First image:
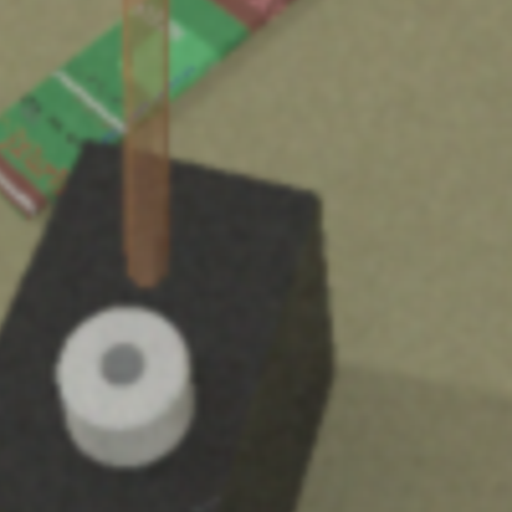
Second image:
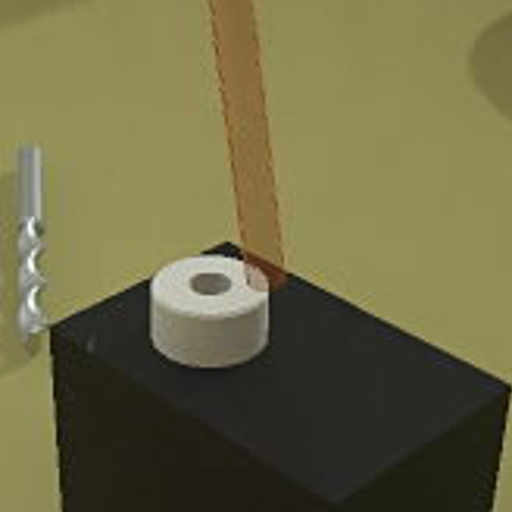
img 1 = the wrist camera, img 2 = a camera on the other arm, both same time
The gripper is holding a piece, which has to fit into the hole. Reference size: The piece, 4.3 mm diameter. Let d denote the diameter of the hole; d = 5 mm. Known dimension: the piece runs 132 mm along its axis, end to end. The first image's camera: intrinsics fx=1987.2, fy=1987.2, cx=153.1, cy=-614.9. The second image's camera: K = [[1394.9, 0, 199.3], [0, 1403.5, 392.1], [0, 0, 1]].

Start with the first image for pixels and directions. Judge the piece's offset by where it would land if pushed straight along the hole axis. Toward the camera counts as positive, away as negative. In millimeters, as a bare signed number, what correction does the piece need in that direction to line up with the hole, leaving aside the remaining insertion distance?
7.5
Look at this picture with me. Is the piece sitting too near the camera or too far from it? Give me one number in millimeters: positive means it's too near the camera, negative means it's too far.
-7.5 mm
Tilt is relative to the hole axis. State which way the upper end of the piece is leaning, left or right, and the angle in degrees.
Right, 5 degrees
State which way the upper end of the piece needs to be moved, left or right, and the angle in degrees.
Left, 5 degrees
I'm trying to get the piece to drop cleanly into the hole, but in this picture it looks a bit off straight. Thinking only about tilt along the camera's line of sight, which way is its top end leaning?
Toward the camera
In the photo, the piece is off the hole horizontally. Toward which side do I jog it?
The left side
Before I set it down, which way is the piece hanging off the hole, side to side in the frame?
Right
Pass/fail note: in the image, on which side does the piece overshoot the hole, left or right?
Right
